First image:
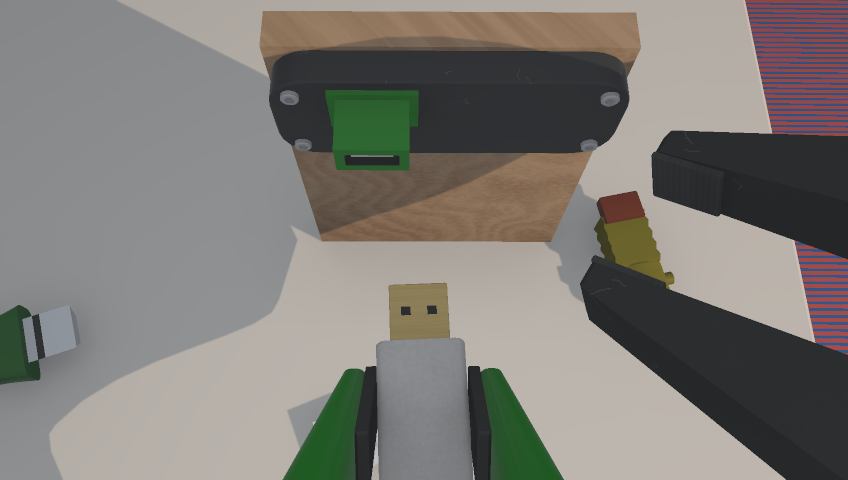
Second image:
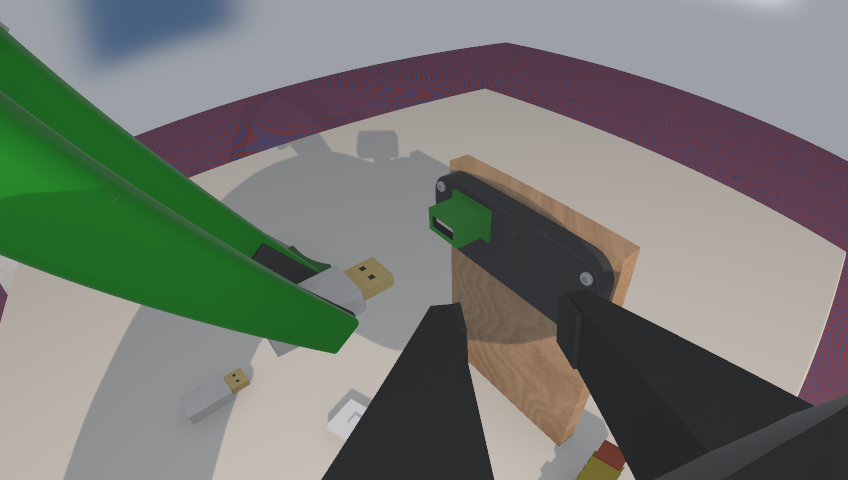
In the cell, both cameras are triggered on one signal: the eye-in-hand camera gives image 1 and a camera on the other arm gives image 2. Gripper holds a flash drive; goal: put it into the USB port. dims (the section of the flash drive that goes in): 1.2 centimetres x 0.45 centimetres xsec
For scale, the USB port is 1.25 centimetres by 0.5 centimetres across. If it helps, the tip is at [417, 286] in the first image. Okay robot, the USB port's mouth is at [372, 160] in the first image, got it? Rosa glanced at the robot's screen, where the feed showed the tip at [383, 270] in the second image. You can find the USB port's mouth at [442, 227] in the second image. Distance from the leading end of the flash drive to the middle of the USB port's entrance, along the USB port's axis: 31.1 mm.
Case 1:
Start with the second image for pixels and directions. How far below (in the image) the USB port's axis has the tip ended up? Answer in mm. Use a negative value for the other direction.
5

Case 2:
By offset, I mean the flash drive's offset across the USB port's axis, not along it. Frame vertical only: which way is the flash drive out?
Toward the bottom

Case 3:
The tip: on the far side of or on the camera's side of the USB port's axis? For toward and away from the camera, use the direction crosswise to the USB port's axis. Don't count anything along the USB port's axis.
camera's side

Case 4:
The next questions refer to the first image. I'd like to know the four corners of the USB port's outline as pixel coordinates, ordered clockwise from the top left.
[343, 155], [399, 155], [399, 165], [345, 165]

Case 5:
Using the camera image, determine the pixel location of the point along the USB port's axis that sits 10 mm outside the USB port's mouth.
[371, 200]

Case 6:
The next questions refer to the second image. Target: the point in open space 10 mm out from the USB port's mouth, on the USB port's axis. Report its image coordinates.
[420, 237]

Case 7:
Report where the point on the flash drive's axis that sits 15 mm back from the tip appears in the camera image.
[342, 291]

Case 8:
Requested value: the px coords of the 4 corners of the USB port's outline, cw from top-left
[432, 215], [453, 229], [453, 241], [432, 226]

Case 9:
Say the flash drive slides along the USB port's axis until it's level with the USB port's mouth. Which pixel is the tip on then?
[460, 234]

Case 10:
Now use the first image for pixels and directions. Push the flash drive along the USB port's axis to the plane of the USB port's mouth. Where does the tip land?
[417, 154]

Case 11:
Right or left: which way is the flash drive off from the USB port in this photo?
It's off to the right.

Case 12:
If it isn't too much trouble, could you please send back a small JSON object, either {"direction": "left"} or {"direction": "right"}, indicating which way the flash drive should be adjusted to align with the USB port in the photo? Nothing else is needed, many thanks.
{"direction": "left"}
